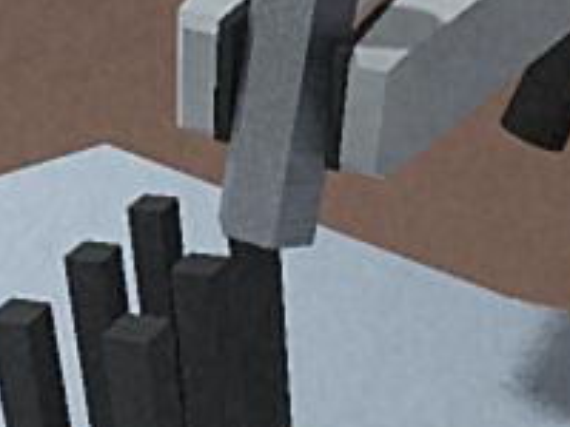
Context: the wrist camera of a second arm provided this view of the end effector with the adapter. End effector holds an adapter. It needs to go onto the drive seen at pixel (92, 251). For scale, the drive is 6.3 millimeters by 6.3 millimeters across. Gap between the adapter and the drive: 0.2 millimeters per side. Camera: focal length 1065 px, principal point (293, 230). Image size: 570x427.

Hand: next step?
Tilt the adapter's back end 13° to the left and 4° toward the viewer, pivoting on its lower end. Roll it 31° anticlockwise, as seen from its back end. Move the adapter 23.0 mm to the left and 21.3 mm away from the viewer. Then slide it straight on.

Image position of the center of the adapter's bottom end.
(264, 232)

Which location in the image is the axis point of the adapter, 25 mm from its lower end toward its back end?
(298, 34)

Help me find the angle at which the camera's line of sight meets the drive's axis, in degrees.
66°

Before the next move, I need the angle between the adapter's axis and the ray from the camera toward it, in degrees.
72°

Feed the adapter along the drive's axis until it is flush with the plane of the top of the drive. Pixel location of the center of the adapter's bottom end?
(269, 298)

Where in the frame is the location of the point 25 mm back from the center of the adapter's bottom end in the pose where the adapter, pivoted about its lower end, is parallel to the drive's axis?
(250, 35)
